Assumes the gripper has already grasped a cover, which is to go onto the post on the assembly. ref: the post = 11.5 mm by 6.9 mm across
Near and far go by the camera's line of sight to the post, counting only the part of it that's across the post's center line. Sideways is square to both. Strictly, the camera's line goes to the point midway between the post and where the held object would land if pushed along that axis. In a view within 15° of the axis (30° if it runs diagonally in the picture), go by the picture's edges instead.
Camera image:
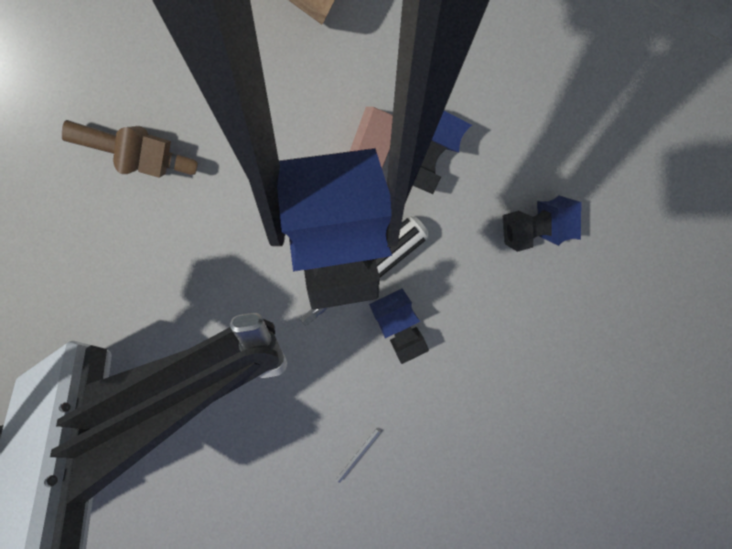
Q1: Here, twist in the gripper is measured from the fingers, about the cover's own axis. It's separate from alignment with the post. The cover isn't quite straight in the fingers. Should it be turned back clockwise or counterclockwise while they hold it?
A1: It should be turned back clockwise, 10 degrees.

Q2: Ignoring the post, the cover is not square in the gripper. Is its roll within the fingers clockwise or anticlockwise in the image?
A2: Anticlockwise

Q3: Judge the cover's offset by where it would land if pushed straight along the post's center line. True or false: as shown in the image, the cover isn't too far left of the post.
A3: True

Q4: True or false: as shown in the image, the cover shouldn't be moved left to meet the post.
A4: False

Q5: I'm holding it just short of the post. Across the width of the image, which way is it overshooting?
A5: To the right.
